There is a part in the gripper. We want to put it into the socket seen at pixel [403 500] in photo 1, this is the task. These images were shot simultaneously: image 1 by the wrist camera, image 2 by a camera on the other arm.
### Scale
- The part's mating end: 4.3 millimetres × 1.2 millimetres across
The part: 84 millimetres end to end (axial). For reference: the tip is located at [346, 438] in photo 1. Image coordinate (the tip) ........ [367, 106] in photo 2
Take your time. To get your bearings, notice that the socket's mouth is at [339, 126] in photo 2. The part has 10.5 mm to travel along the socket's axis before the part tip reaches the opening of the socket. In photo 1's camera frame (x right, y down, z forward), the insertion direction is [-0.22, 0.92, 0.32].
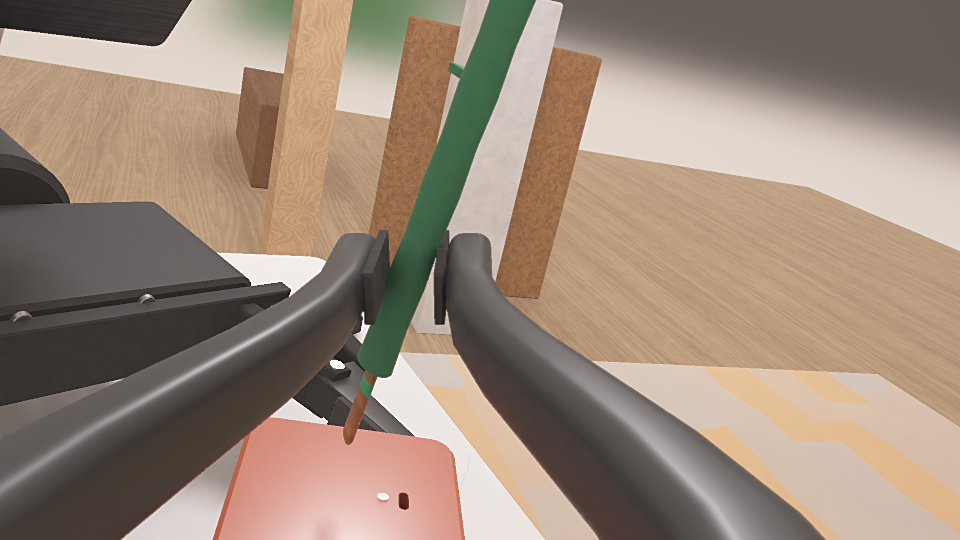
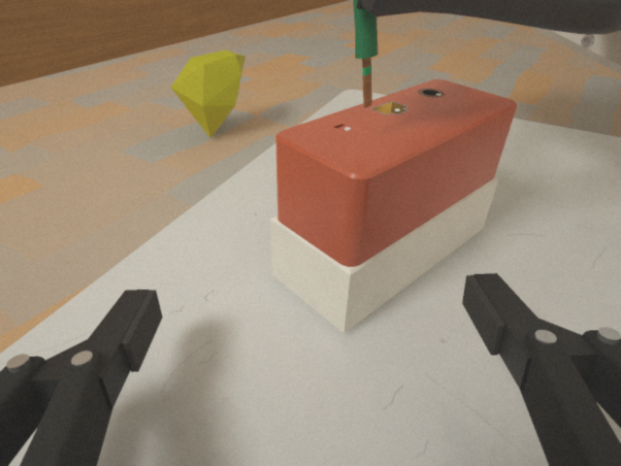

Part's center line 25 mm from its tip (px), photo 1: [396, 308]
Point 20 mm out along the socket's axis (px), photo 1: [426, 401]
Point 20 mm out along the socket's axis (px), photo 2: [343, 65]
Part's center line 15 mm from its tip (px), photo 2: [366, 54]
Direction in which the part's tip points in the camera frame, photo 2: [0.09, 0.85, 0.52]
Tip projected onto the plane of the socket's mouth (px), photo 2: [364, 137]
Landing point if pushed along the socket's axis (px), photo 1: [336, 490]
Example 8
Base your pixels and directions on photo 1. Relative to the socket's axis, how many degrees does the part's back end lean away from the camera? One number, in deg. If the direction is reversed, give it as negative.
2
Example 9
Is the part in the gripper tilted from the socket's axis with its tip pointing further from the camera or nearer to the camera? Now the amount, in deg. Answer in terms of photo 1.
2° nearer
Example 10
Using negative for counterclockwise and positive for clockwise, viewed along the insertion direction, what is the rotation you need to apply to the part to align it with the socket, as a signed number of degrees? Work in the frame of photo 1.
+12°
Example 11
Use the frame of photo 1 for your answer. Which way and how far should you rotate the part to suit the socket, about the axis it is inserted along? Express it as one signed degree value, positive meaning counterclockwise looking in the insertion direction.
-12°
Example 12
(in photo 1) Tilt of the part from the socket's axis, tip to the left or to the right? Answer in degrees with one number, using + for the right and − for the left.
-8
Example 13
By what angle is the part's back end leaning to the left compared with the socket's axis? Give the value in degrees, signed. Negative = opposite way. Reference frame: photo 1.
-8
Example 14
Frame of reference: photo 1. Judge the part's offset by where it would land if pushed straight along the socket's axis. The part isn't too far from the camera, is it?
No, it isn't.
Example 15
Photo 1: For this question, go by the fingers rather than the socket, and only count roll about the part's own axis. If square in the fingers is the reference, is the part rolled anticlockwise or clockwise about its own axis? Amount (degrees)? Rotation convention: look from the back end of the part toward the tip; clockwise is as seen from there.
19° anticlockwise
